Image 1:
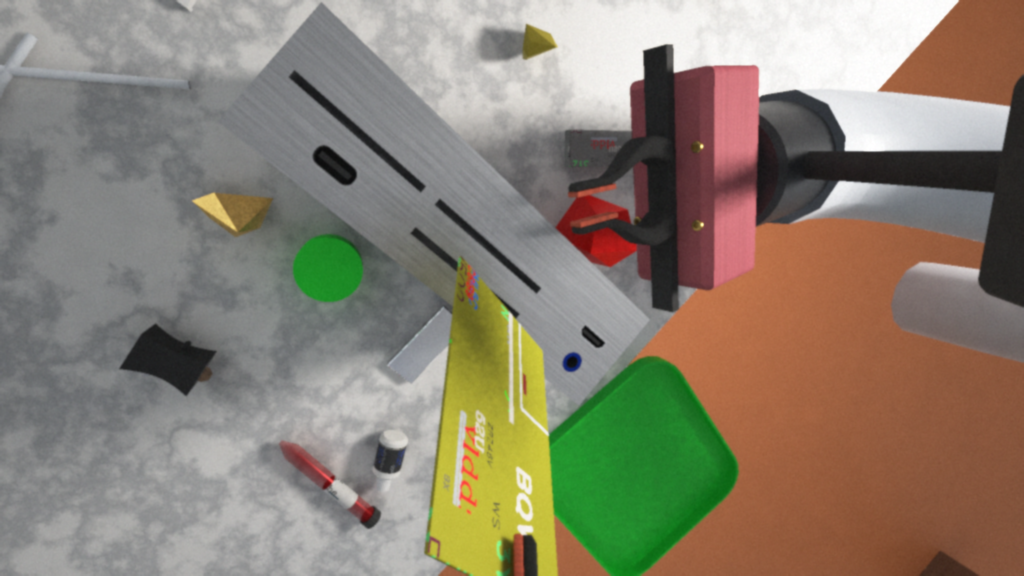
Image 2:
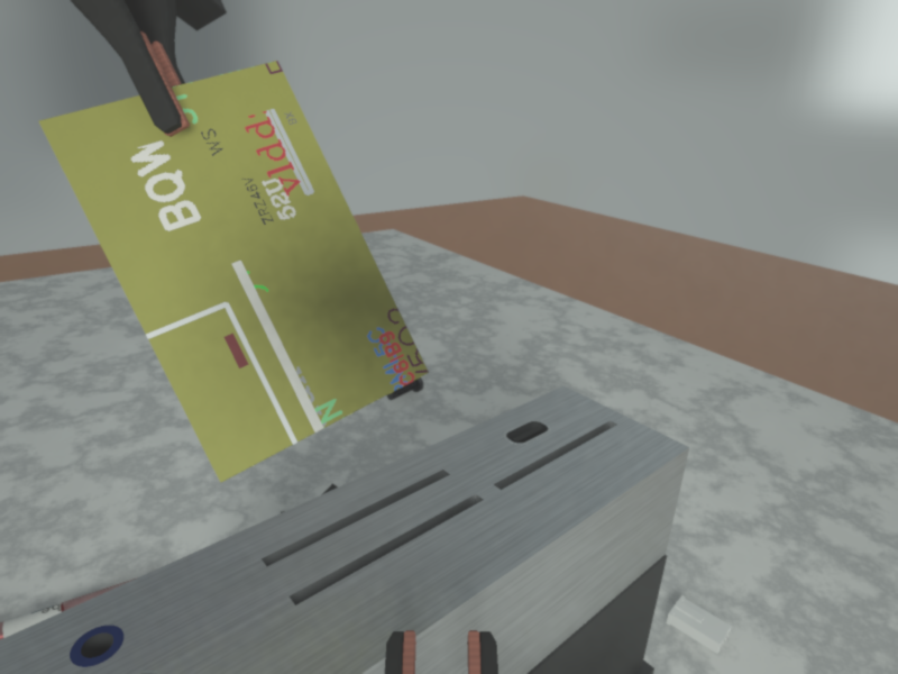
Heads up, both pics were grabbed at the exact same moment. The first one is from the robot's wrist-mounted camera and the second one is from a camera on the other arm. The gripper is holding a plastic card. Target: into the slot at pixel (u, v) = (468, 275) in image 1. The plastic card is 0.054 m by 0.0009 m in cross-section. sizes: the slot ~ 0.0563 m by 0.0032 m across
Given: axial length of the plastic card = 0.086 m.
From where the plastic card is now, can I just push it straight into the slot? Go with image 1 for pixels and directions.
Not yet. Tilt the plastic card's tail end 14.8° to the right and 29.8° toward the top of the picture, pivoting on its tip. Turn it 12.4° anticlockwise, as seen from its tail end. Move the plastic card 6 mm to the left and 6 mm toward the top of the picture. Then push it straight in.

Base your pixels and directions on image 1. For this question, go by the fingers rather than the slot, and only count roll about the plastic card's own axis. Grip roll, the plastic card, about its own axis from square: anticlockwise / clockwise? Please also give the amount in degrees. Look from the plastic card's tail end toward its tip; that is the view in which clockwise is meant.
anticlockwise, 31.3°
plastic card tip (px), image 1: [504, 307]
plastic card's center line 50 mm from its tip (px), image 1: [503, 439]
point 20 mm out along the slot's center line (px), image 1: [480, 286]
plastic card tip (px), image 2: [332, 423]
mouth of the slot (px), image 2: [365, 512]
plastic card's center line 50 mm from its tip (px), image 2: [237, 230]
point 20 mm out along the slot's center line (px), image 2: [363, 448]
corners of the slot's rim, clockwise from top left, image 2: [260, 558], [443, 469], [450, 474], [266, 566]
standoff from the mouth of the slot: 30 mm
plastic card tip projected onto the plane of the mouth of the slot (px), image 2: [337, 526]
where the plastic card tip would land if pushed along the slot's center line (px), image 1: [483, 288]

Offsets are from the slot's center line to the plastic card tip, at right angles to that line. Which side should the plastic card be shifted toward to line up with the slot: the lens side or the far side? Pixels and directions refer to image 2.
the far side

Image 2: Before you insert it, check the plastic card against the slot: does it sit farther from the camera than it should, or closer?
Closer
